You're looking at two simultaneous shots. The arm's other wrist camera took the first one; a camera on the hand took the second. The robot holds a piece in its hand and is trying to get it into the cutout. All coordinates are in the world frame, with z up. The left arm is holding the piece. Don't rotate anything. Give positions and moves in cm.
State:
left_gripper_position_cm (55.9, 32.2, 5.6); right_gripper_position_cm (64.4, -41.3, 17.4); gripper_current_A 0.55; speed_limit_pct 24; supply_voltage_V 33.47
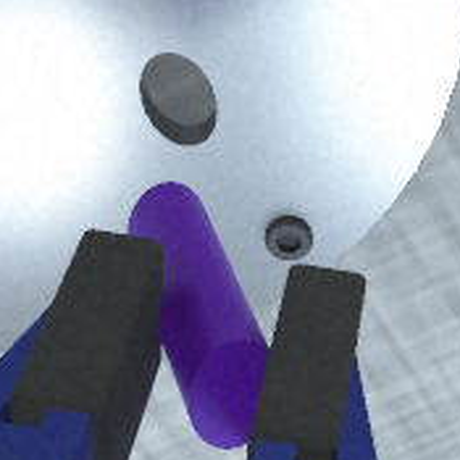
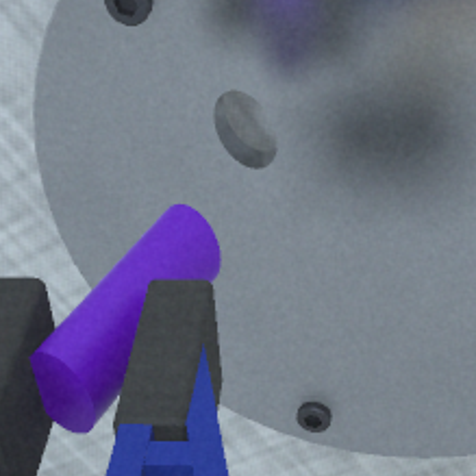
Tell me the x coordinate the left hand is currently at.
55.9
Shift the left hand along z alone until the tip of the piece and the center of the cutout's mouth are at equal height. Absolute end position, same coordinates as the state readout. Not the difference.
(55.9, 32.2, 2.8)
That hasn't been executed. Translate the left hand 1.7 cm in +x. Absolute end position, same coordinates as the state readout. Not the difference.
(57.6, 32.2, 5.6)
